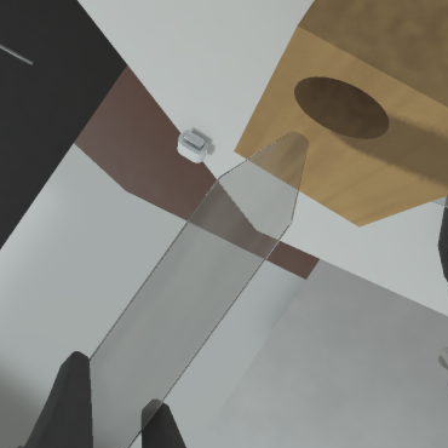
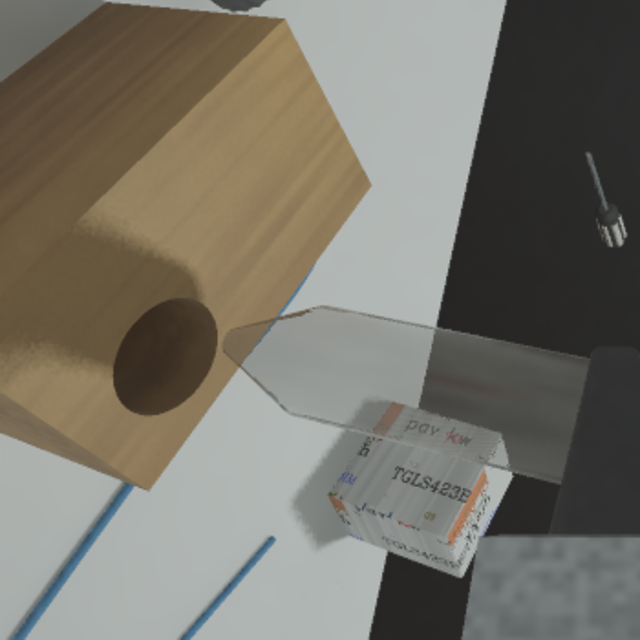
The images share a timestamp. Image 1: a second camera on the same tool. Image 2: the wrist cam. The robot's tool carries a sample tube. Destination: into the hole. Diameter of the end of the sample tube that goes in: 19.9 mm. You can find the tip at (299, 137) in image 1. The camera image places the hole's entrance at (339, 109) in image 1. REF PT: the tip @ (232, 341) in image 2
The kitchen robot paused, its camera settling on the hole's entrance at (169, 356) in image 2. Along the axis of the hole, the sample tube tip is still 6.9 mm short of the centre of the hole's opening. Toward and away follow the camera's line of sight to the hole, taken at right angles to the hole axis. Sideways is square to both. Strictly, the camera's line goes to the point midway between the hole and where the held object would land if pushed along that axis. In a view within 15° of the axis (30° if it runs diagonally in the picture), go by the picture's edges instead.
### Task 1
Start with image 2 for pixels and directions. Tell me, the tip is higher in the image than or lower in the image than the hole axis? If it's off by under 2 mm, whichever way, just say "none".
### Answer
higher
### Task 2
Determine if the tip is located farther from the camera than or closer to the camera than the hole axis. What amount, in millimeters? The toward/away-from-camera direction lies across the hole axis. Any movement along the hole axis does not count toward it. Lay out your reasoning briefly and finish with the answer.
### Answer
Image 2: tip at (232, 341), hole at (169, 356)
Image 1: tip at (299, 137), hole at (339, 109)
Let g be the gap along the axis, d the offset away from image 2's camera, and s the offset downward in image 2
s ≈ -5.6 mm
In image 2 it looks 8.7 mm out along the axis: 0.7 g + 0.71 d + 0.02 s = 8.7
In image 1 it looks -3.9 mm across the axis (right is positive): -0.97 d - 0.26 s = -3.9
Solving: g = 7.0 mm, d = 5.5 mm
Answer: 5.5 mm farther
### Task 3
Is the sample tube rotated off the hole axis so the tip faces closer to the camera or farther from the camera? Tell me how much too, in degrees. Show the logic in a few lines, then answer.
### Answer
If it were straight, the sample tube would be seen about 48° from end-on
It's seen about 51° from end-on
Its tail end leans 51 - 48 = 3° farther from the camera, so its tip points closer to the camera
Answer: 3° closer
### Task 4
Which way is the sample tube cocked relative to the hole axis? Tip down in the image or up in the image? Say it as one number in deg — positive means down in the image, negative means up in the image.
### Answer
3
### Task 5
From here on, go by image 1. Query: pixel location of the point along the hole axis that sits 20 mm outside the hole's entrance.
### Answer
(288, 184)
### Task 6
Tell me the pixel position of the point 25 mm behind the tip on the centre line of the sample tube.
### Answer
(236, 225)
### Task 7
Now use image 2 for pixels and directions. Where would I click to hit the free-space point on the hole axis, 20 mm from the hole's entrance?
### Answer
(255, 382)
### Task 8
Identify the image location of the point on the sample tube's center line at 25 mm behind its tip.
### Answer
(347, 367)
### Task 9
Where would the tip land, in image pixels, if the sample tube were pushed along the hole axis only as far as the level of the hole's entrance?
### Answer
(204, 333)
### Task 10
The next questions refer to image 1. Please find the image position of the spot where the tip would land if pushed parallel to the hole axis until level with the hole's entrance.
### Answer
(315, 113)
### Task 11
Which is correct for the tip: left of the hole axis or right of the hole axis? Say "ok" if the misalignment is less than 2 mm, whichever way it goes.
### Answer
left
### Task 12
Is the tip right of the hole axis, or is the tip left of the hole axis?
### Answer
left
